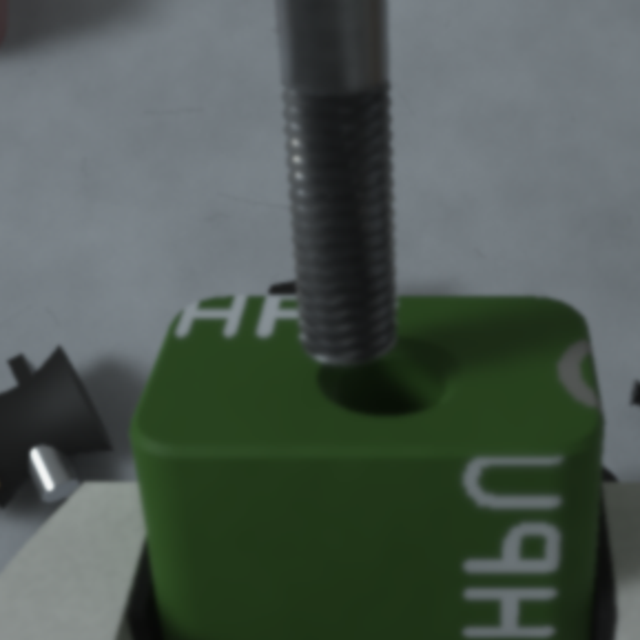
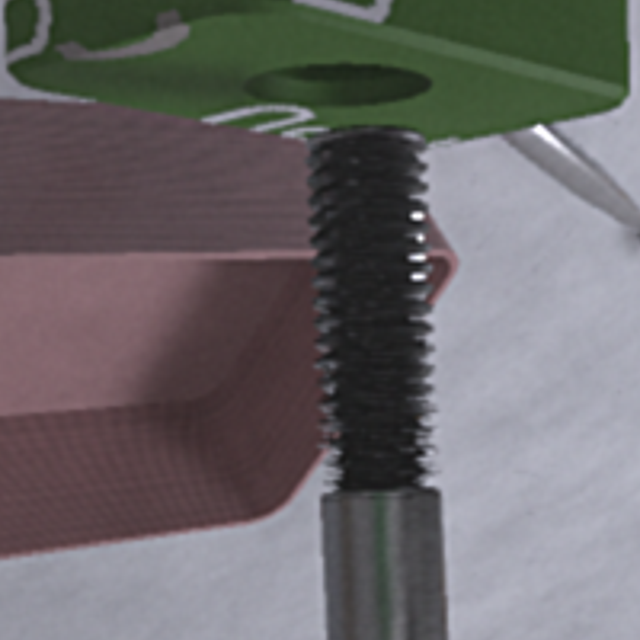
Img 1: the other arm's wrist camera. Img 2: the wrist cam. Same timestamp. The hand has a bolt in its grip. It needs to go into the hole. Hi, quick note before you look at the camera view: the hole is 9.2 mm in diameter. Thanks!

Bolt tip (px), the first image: (349, 341)
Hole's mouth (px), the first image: (389, 374)
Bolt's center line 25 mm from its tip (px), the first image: (333, 41)
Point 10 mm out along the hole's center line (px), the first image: (386, 265)
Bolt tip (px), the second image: (365, 137)
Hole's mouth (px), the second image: (337, 86)
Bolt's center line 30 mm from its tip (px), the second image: (386, 610)
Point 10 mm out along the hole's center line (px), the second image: (342, 248)
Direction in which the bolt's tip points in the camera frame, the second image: [-0.04, -1.00, 0.02]
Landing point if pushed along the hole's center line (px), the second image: (364, 96)
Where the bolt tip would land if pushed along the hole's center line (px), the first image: (350, 368)
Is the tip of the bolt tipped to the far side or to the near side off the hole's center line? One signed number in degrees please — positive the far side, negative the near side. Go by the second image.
1
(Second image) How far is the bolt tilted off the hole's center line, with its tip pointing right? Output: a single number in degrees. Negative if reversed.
-1
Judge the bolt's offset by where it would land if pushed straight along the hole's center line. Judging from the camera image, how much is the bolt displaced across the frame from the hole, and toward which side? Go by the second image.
1.6 mm toward the right
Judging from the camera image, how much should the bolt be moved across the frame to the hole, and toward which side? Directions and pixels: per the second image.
1.6 mm toward the left
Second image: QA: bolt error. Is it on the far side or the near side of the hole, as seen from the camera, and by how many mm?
Far side, 2.9 mm
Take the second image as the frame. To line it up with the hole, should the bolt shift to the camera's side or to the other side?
the camera's side
